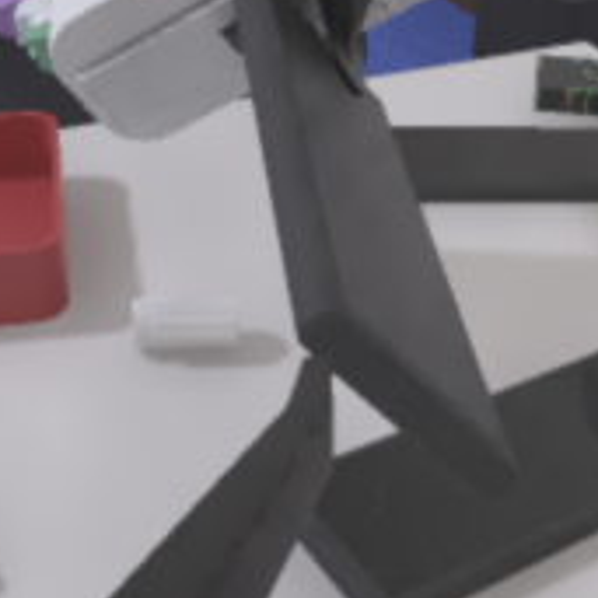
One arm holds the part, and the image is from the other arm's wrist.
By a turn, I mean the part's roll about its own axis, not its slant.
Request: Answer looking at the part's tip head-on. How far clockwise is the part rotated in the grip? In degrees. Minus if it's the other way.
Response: -9
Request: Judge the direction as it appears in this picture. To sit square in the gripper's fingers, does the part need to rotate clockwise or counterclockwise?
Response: clockwise
